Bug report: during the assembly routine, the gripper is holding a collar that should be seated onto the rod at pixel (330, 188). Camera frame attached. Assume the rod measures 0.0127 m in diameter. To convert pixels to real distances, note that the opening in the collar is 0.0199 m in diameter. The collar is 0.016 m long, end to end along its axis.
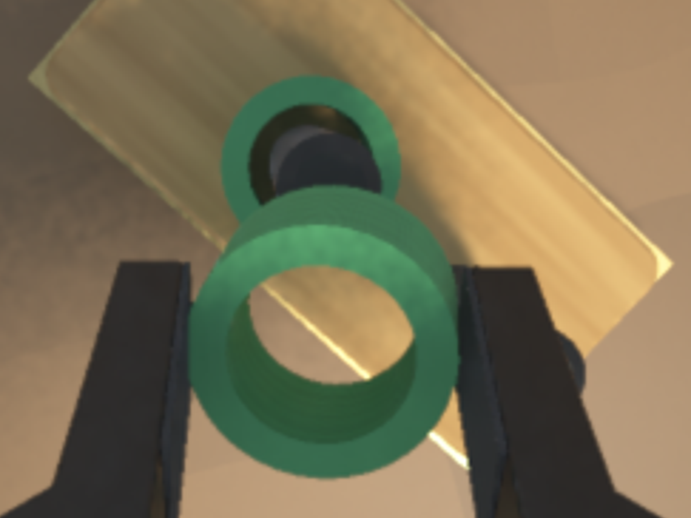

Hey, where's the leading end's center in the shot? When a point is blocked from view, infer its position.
(334, 304)
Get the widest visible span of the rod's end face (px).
74 px
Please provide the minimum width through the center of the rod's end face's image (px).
73 px
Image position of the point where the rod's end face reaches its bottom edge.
(330, 225)
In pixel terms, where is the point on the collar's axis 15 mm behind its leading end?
(321, 354)
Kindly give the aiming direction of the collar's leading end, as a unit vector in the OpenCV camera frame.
[0.10, -0.37, 0.92]
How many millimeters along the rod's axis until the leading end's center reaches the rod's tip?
Hard to tell when looking along the axis: roughly 0 to 11 mm. A side view would settle it.
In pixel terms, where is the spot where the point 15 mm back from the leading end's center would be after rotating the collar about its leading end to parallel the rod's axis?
(344, 329)
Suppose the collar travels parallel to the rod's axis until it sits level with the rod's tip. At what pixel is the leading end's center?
(331, 298)
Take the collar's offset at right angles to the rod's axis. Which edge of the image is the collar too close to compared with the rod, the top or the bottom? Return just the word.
bottom
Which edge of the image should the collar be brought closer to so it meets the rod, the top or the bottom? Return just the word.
top
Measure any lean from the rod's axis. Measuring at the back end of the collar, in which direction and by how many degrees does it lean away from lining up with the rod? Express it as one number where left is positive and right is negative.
+9°
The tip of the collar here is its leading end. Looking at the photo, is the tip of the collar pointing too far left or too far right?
It's pointing too far right.
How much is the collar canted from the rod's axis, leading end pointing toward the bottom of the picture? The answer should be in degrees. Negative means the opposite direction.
-10
